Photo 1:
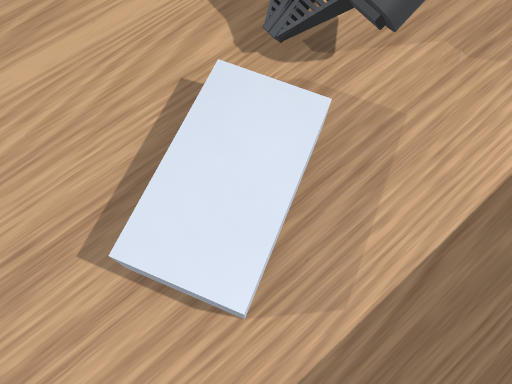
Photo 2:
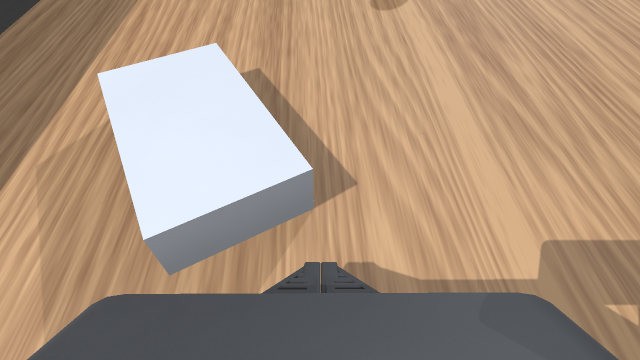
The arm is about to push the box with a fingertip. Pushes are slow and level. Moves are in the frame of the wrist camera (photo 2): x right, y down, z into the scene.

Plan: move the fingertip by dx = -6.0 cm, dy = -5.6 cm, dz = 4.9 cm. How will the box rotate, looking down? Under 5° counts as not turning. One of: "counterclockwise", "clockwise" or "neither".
neither

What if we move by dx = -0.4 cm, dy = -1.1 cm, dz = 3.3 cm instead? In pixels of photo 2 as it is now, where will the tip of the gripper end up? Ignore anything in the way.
[312, 239]
